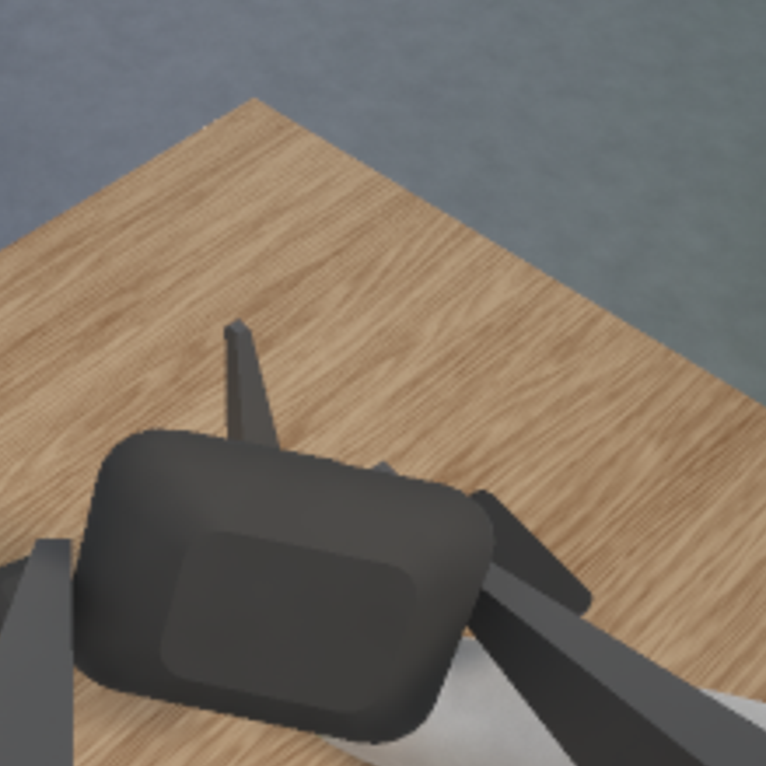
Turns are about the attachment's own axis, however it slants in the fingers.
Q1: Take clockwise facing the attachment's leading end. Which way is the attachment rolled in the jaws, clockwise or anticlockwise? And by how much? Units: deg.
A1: anticlockwise, 11°
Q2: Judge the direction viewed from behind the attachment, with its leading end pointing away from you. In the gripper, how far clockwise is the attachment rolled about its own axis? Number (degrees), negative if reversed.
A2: 11
